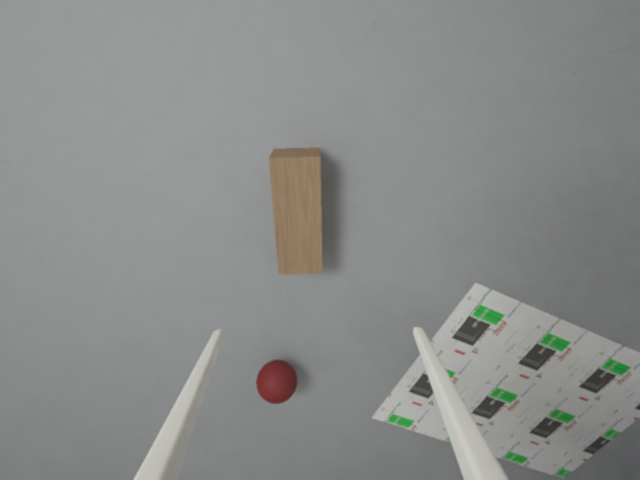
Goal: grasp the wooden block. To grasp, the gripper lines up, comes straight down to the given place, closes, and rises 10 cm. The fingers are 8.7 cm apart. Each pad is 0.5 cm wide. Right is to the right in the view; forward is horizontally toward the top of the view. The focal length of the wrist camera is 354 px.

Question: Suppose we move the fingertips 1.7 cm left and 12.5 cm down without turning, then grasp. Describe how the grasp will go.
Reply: The fingers miss it, and close on air.

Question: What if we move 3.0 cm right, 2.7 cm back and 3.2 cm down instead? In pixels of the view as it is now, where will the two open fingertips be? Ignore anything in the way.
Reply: (295, 331) and (447, 329)

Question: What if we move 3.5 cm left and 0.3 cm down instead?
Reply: (148, 327) and (336, 325)

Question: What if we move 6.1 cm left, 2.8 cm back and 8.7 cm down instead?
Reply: (170, 282) and (293, 280)

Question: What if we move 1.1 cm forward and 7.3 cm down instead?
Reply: (248, 241) and (386, 239)

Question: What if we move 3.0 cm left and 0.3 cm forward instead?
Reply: (155, 328) and (348, 326)

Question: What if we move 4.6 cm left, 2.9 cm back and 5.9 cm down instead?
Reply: (179, 307) and (314, 305)

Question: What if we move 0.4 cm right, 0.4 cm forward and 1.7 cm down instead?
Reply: (238, 303) and (413, 301)

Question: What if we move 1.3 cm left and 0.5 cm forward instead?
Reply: (192, 324) and (385, 321)
